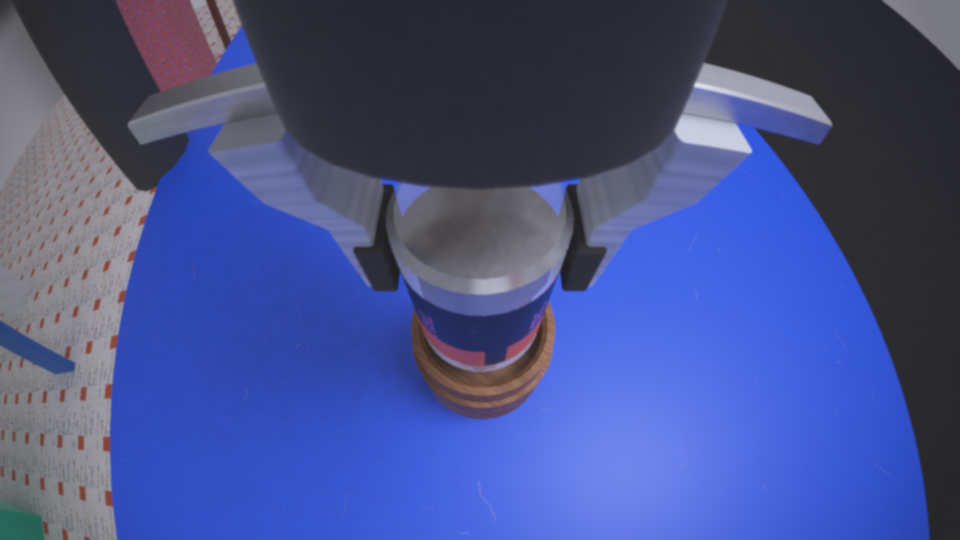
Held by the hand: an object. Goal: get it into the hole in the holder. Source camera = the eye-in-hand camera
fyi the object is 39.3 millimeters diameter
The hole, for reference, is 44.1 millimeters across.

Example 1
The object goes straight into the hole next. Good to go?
Yes. It's lined up and straight, so slide it straight in.

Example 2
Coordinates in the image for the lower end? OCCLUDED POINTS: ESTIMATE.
(480, 316)

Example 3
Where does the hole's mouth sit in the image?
(483, 323)

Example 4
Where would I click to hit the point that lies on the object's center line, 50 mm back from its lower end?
(479, 229)

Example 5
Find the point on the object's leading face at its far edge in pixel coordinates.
(480, 271)

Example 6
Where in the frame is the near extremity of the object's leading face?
(480, 367)

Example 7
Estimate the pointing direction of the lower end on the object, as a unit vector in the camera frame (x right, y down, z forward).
[0.00, 0.50, 0.87]

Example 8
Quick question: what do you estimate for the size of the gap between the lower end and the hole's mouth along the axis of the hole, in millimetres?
9.8 mm

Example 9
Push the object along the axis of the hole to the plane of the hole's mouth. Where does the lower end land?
(480, 327)
